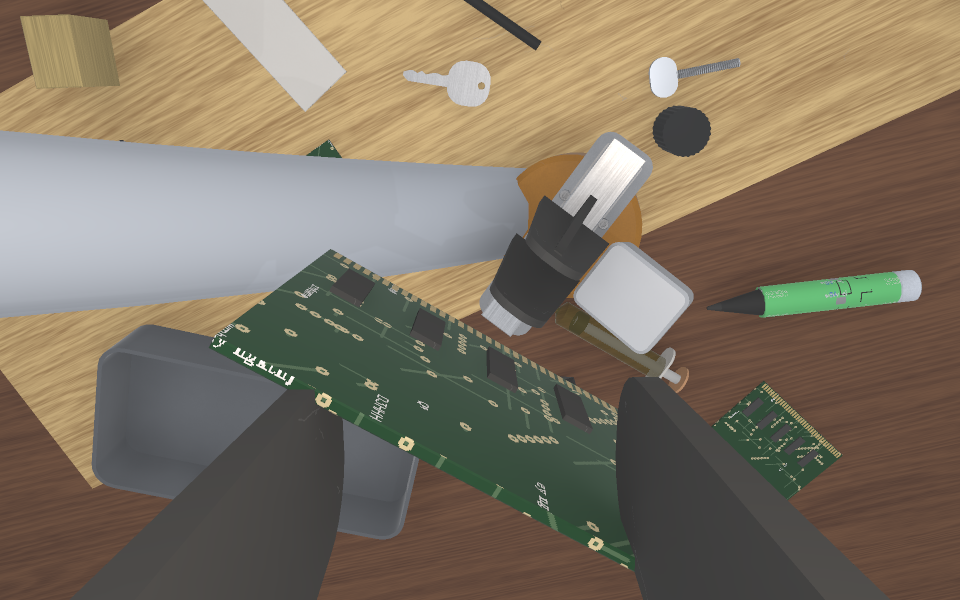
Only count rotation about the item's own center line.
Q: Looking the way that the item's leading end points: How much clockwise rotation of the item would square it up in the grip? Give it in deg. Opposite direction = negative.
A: -30
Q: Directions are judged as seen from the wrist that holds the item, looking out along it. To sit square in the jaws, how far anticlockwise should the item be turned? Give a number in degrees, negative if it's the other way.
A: 30
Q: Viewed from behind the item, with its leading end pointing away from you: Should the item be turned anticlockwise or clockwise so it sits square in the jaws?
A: anticlockwise
